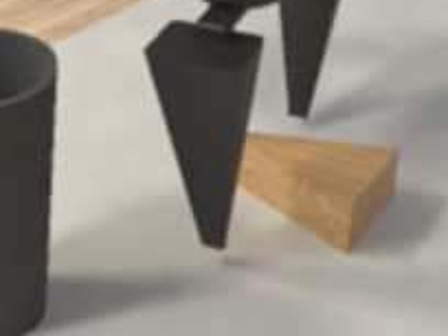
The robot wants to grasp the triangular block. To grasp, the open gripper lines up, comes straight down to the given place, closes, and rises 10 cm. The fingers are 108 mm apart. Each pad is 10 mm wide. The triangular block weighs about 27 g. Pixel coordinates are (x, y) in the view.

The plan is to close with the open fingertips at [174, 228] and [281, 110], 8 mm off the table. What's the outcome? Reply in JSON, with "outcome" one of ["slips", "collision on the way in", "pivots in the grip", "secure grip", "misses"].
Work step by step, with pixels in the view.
Way in: clear.
The fingers overlap it by 17 mm from their tips.
Width at the pads: 6 mm
Once gripped, the pads press on it about 20° from head-on.
Weight: about 27 g
Center of mass: [321, 184], 43 mm horizontally from the middle of where it's gripped
The pads can hold that.
Answer: {"outcome": "secure grip"}
